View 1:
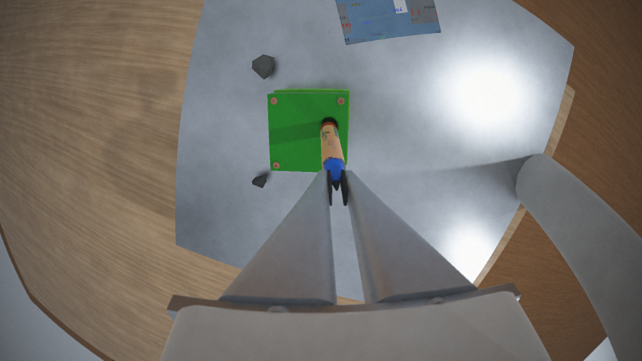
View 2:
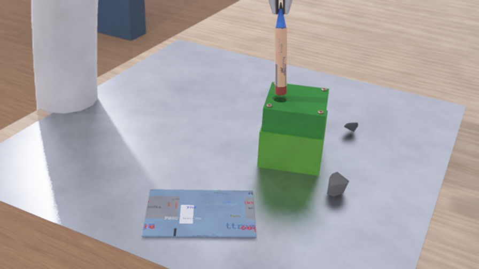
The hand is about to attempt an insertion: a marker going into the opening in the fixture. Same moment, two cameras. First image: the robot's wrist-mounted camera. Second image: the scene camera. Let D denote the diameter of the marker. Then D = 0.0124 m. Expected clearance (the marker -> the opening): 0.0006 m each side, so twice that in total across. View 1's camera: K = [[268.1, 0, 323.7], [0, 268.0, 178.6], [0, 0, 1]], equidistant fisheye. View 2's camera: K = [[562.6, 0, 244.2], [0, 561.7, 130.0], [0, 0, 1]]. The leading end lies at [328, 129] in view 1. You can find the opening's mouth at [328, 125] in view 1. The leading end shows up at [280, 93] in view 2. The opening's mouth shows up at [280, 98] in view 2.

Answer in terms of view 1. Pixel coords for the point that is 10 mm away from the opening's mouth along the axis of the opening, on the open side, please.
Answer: [328, 128]

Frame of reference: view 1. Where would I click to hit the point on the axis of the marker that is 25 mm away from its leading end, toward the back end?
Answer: [329, 139]

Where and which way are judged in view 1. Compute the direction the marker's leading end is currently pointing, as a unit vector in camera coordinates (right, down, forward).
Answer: [-0.02, -0.45, 0.89]

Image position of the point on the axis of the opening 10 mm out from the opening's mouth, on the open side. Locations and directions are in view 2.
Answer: [281, 90]

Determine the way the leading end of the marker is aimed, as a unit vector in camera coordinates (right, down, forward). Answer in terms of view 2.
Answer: [0.03, 0.92, 0.40]

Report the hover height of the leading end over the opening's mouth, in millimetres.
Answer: 5.2

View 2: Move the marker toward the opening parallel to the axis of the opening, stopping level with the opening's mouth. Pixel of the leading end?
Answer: [280, 98]

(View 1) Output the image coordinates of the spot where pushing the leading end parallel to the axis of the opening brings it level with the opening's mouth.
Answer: [328, 128]

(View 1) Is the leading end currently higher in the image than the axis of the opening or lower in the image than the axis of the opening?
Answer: Lower

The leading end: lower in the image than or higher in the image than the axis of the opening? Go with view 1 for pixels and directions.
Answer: Lower

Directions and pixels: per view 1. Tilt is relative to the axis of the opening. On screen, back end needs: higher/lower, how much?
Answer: Higher, 5.8°

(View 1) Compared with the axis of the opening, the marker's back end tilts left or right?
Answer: Right

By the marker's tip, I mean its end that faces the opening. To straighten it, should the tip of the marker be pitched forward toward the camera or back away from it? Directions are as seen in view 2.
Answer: The tip should be pitched back away from the camera.
